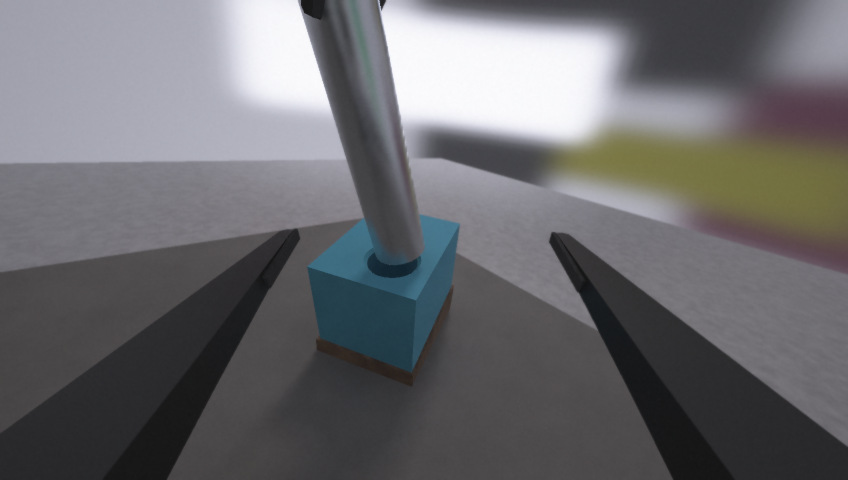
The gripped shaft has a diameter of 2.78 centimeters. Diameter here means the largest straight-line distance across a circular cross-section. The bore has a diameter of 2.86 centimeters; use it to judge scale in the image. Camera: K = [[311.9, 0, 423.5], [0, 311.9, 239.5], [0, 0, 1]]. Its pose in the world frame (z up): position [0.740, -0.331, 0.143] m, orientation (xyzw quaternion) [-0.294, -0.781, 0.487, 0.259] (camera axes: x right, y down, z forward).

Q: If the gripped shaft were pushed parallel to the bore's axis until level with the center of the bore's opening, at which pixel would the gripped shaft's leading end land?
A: (400, 259)
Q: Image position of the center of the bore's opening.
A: (392, 259)
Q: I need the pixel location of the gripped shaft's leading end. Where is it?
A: (400, 250)
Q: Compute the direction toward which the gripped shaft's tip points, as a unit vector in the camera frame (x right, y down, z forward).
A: [0.15, 0.81, 0.57]
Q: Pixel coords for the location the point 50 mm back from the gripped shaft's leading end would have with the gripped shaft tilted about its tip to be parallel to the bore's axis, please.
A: (402, 163)
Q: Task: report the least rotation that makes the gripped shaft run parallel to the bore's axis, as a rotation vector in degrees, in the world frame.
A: [-7, -10, 2]
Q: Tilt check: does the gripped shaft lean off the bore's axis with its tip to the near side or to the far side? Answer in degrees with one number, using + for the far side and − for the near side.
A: 1.4
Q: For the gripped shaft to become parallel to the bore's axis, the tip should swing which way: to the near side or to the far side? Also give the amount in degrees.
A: Near side, 1.4°
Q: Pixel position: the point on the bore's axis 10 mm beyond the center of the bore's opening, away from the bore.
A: (392, 244)
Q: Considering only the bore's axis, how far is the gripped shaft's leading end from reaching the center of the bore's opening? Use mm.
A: 5.9 mm
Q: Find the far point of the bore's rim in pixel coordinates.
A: (393, 245)
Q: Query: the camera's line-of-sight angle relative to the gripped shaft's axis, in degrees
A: 54.5°
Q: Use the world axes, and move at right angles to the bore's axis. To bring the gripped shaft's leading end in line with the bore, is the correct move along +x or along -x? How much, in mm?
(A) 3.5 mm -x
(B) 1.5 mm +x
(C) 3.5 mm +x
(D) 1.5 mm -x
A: C
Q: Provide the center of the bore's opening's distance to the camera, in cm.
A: 17.7 cm
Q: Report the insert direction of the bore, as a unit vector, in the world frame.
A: [-0.16, -0.07, -0.98]
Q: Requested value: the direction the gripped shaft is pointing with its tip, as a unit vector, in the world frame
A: [-0.33, 0.05, -0.94]
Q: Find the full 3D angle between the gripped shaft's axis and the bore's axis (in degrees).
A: 12.3°
